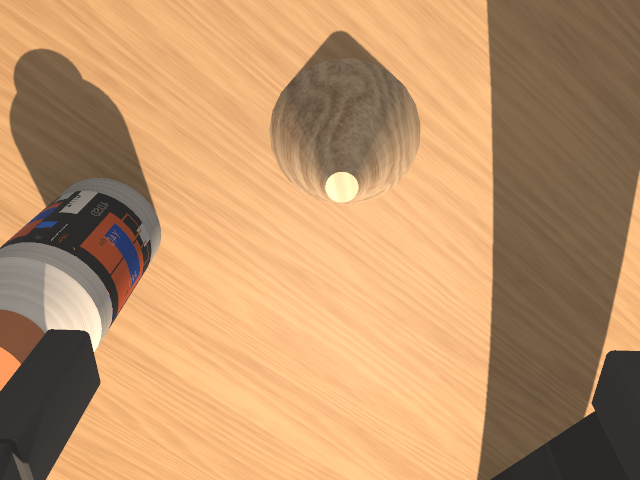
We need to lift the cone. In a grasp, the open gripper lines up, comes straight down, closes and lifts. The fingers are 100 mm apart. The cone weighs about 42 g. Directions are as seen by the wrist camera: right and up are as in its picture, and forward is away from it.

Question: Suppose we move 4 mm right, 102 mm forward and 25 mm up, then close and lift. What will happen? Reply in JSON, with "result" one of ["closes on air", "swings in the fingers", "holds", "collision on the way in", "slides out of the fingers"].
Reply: {"result": "closes on air"}

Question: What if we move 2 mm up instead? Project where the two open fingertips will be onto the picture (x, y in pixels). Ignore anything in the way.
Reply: (96, 347) and (597, 367)
